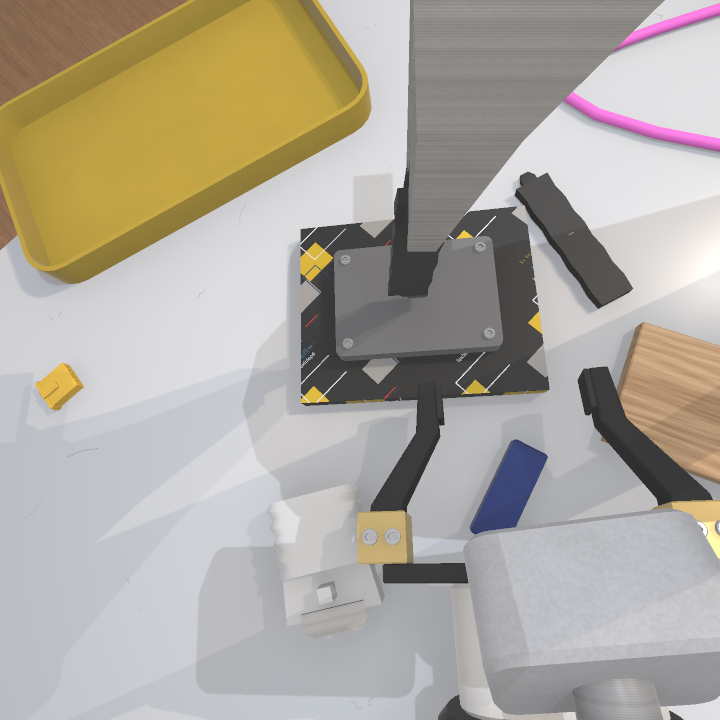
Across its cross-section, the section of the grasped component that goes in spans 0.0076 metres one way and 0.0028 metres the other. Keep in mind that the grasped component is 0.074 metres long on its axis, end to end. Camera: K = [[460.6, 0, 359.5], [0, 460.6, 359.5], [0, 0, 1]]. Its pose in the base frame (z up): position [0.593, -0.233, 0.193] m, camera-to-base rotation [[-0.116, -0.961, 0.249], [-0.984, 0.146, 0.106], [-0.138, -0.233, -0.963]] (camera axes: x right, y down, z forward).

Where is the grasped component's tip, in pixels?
[406, 295]

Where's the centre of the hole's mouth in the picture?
[416, 293]

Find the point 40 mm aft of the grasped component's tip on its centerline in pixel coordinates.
[414, 252]

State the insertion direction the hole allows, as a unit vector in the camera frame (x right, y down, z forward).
[0.14, 0.23, 0.96]

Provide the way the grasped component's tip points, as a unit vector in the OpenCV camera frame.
[0.03, 0.23, 0.97]

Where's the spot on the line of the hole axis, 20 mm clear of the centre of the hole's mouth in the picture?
[415, 274]

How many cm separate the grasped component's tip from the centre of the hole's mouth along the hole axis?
0.3 cm

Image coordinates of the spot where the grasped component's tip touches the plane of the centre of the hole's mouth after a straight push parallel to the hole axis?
[406, 297]

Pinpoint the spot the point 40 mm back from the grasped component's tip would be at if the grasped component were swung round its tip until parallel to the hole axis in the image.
[402, 252]

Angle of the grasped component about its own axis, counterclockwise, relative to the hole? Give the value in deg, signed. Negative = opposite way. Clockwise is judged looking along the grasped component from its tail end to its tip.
-2

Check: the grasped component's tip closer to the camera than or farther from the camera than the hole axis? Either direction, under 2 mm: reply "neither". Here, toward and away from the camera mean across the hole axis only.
neither

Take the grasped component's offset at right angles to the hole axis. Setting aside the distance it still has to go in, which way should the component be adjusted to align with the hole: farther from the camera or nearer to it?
Farther

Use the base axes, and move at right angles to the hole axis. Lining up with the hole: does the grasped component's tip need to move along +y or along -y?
-y

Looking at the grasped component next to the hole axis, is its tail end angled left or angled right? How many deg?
right, 6 degrees

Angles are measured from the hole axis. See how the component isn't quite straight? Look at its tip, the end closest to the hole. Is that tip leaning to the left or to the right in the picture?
Left

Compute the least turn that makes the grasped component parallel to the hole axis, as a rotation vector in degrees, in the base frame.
[-6, 1, 0]

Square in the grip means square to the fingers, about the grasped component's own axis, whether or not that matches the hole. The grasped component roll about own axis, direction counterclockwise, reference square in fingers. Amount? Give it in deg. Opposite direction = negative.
0

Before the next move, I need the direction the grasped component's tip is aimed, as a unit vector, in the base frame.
[0.02, 0.11, -0.99]

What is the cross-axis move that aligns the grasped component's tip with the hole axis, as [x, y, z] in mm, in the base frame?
[0.9, -4.5, 0.0]

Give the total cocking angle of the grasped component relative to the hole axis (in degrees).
6 degrees
